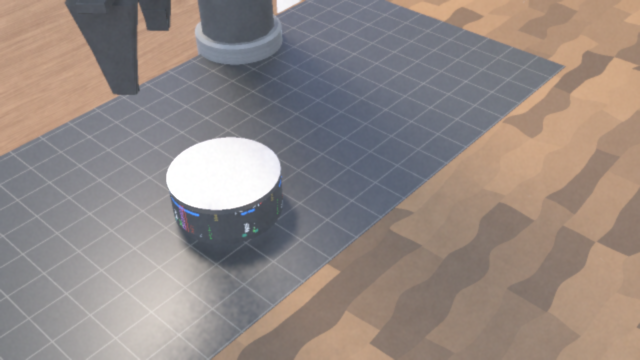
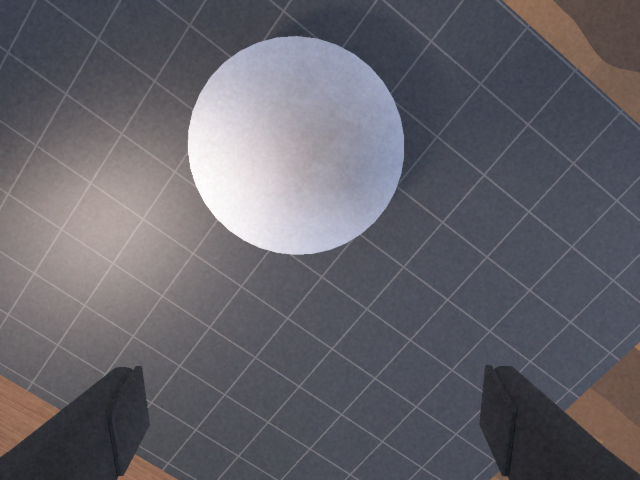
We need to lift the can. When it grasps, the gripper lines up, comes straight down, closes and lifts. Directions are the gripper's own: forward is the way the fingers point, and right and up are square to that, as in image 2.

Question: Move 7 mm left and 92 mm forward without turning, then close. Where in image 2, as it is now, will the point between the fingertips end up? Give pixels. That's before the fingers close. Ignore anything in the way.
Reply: [302, 256]

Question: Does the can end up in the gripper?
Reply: No.

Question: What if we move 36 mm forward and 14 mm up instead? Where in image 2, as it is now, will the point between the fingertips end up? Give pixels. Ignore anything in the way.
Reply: [315, 277]

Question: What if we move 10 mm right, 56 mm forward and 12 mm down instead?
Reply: [347, 324]

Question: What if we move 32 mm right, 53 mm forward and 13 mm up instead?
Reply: [417, 260]

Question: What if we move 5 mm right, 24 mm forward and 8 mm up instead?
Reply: [332, 313]

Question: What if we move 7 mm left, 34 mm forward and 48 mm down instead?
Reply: [297, 461]

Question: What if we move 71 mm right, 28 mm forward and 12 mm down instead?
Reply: [567, 372]
